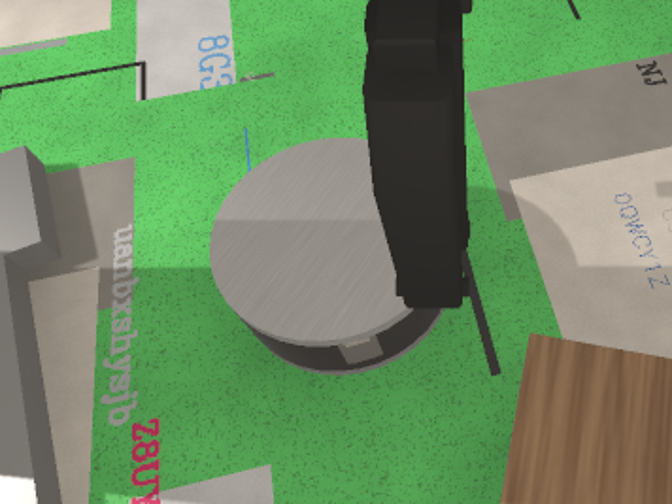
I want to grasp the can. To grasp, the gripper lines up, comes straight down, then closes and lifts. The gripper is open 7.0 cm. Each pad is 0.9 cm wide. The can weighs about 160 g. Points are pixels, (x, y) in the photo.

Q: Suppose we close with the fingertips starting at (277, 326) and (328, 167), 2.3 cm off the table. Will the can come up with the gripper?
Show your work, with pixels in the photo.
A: Way in: a finger hits the can at (319, 140).
Answer: No
